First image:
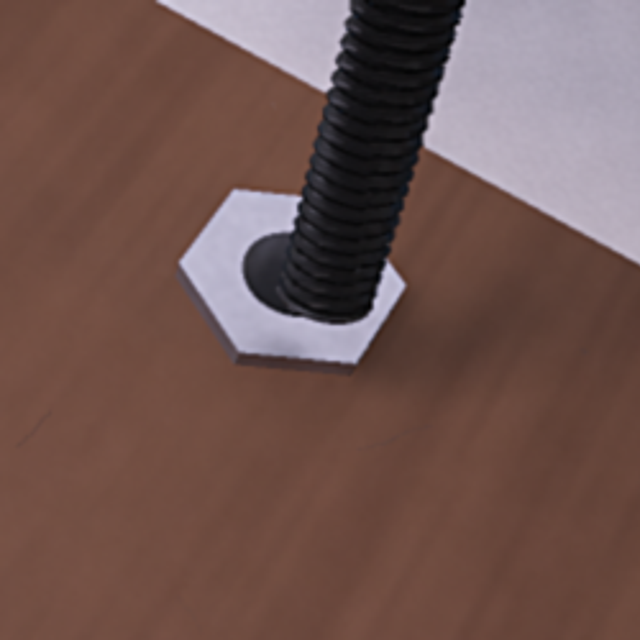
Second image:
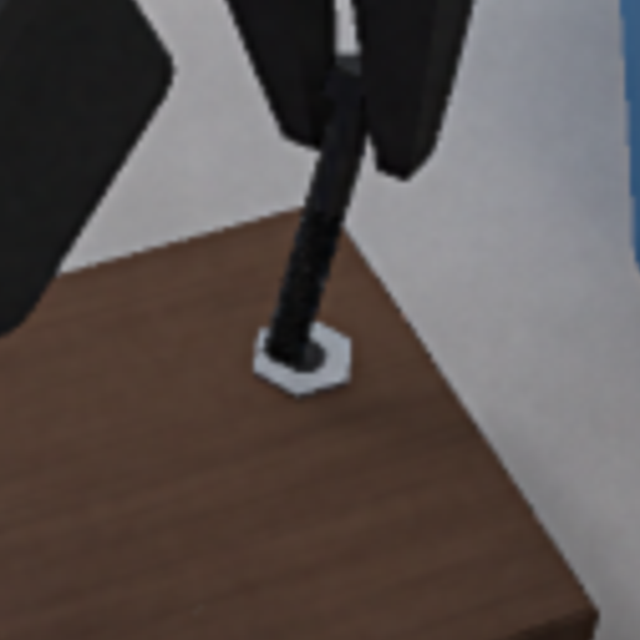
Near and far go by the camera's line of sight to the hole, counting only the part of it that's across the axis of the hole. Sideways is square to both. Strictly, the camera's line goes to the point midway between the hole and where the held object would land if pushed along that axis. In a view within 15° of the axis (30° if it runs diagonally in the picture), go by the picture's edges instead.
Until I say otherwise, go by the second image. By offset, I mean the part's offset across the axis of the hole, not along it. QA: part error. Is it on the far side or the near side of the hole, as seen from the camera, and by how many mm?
Near side, 4.2 mm

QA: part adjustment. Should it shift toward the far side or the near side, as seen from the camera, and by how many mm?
Far side, 4.2 mm

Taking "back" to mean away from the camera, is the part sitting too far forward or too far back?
too far forward

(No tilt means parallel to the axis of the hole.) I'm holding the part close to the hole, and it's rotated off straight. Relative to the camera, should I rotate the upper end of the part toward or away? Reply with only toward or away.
toward

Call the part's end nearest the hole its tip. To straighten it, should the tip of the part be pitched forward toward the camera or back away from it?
The tip should be pitched back away from the camera.

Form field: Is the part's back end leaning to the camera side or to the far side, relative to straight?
The back end leans 18° to the far side.

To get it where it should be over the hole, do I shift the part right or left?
right

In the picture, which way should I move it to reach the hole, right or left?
right

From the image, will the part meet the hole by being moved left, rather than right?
No

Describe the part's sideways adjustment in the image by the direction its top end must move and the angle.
Left, 11°

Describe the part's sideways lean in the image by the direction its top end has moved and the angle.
Right, 11°
